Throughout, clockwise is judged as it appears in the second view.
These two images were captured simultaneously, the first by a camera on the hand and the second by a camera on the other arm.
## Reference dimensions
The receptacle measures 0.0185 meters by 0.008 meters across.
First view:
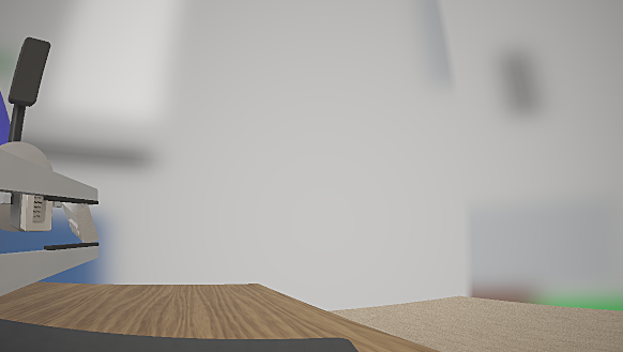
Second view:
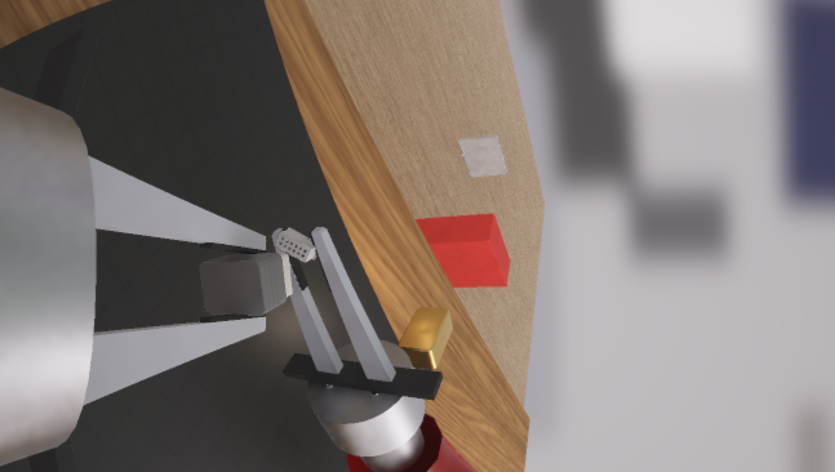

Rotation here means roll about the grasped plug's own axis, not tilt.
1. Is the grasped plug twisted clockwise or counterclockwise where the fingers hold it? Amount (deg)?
31 degrees clockwise
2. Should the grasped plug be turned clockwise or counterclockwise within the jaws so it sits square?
Counterclockwise
